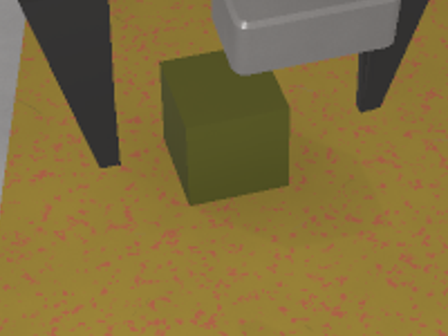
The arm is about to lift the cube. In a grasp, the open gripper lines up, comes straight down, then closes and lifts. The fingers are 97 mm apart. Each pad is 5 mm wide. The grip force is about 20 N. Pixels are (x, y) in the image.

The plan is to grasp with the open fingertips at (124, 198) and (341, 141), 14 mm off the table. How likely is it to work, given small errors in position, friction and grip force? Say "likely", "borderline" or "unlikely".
likely
